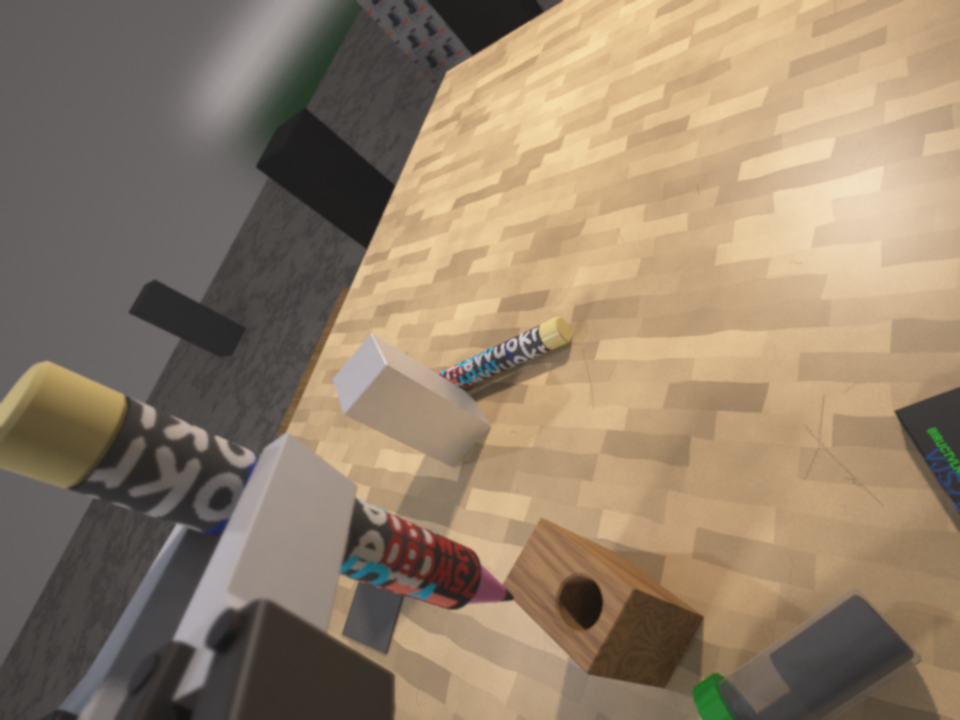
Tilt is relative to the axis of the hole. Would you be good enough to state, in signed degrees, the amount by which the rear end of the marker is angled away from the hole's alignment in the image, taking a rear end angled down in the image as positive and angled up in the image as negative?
-2°
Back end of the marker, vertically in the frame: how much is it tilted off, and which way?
2°, up
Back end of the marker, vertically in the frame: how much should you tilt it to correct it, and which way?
2°, down
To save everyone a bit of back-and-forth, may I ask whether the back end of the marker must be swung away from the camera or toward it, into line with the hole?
Away
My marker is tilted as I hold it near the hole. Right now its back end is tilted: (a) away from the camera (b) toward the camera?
b
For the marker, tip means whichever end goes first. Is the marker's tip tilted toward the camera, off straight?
No.
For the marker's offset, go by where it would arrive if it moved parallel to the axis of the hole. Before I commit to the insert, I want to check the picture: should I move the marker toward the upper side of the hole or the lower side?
Move it toward the upper side in the picture.
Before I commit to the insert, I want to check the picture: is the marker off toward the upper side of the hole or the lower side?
It's off toward the lower side in the picture.
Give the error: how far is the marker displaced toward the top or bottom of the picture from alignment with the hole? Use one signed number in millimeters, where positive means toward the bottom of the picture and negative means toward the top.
+4.8 mm
